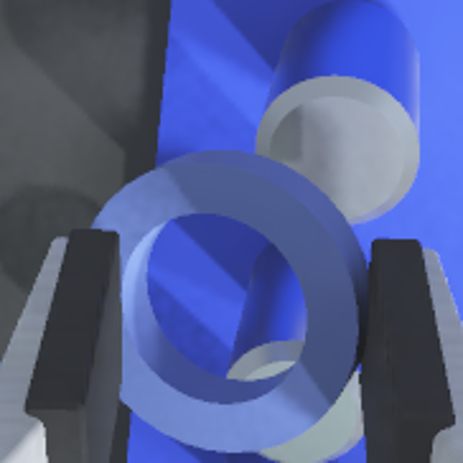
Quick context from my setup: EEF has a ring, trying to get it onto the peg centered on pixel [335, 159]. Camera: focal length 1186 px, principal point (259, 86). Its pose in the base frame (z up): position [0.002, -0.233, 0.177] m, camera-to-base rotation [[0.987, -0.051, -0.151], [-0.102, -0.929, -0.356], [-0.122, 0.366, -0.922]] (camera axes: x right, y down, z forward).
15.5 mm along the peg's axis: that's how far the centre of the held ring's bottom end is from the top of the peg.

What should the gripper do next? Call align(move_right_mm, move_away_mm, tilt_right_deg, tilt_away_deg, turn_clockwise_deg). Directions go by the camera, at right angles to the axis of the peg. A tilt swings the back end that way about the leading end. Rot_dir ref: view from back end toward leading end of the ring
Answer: align(8.9, -12.2, 14, 9, 0)
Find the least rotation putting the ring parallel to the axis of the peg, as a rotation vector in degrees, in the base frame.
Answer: [12, 11, 0]
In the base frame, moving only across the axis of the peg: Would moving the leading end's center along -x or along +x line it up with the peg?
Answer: +x
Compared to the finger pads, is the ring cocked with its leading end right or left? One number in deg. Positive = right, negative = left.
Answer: 19.4
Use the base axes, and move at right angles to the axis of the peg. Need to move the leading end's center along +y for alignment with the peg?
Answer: yes
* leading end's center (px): (233, 289)
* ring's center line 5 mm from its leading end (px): (217, 304)
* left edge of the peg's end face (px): (269, 144)
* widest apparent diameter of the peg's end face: 135 px
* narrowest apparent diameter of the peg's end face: 121 px
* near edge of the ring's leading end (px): (266, 156)
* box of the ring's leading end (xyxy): [103, 149, 372, 426]
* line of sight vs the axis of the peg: 25.3 degrees
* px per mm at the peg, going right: 8.0
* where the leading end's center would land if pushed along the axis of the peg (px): (250, 227)
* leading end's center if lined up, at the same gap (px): (327, 216)
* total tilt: 16.8 degrees
